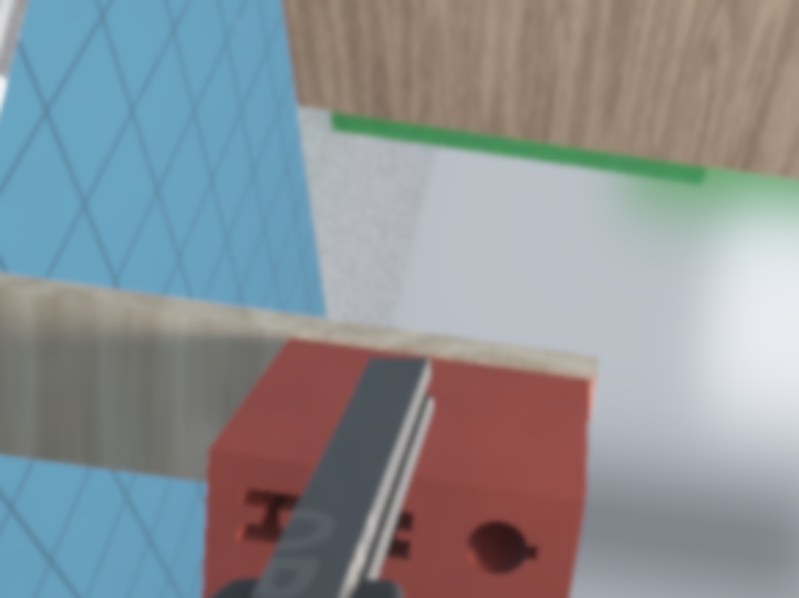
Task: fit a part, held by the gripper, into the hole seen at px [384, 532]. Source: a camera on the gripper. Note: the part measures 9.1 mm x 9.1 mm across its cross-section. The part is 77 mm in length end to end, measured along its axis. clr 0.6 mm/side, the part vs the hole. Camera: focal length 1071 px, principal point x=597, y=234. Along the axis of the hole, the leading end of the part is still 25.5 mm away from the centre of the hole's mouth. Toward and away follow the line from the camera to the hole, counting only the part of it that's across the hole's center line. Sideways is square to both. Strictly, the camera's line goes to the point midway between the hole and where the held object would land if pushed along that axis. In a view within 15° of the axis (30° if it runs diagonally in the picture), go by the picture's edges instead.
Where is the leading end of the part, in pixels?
x=401, y=383
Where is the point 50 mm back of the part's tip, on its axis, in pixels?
x=316, y=590
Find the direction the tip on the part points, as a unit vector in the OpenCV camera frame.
[0.01, -0.32, 0.95]
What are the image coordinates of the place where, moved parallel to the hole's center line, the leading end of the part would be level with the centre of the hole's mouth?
x=428, y=321
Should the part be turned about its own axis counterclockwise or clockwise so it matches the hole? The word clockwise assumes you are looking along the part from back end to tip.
clockwise
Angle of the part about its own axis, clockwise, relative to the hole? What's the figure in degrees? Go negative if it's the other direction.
-8
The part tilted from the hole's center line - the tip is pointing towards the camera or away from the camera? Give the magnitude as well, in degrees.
towards, 1°
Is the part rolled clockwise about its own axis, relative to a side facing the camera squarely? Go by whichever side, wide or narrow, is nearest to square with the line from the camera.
no
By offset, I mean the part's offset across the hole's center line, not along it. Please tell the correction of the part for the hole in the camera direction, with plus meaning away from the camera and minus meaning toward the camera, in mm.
+44 mm
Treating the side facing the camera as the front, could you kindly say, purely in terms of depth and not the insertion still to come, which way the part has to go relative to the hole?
Toward the back
